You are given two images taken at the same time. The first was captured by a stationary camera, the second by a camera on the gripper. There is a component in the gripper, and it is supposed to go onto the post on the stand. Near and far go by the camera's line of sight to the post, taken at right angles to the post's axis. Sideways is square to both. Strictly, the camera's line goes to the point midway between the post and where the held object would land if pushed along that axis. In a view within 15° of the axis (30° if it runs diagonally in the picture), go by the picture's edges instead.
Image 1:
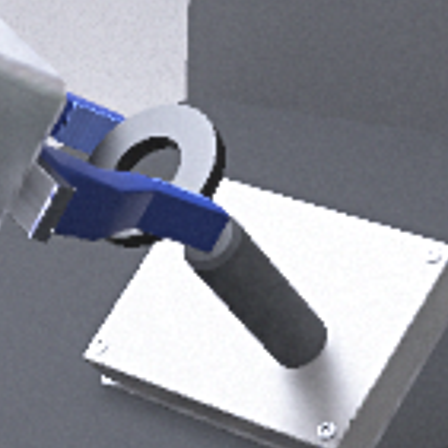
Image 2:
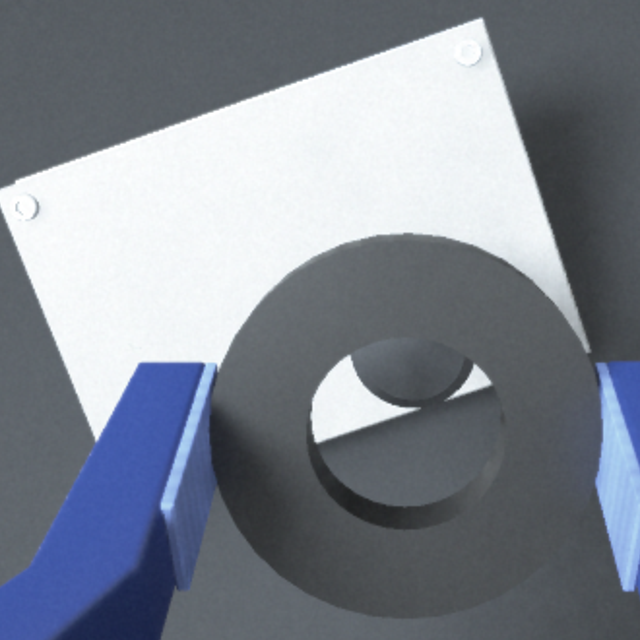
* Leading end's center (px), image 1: (156, 181)
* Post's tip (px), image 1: (209, 238)
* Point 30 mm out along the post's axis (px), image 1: (157, 180)
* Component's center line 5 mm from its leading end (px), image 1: (148, 171)
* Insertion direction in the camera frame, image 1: [0.40, 0.44, 0.80]
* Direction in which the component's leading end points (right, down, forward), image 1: [0.40, 0.44, 0.80]
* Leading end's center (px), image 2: (406, 417)
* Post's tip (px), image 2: (413, 350)
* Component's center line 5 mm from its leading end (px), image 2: (406, 431)
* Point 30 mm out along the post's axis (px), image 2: (415, 417)
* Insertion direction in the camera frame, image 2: [0.00, -0.13, 0.99]
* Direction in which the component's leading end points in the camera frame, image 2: [-0.01, -0.13, 0.99]
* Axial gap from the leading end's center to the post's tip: 28.9 mm
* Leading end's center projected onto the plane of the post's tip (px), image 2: (406, 352)
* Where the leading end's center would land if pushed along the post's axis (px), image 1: (206, 237)
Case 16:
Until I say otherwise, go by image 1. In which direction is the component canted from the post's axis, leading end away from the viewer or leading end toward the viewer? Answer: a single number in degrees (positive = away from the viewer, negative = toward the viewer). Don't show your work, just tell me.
0
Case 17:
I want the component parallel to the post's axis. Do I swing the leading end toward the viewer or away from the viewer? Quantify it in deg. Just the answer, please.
0°
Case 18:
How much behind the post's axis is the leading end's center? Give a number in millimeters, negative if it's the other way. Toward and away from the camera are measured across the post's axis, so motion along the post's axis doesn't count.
+1.1
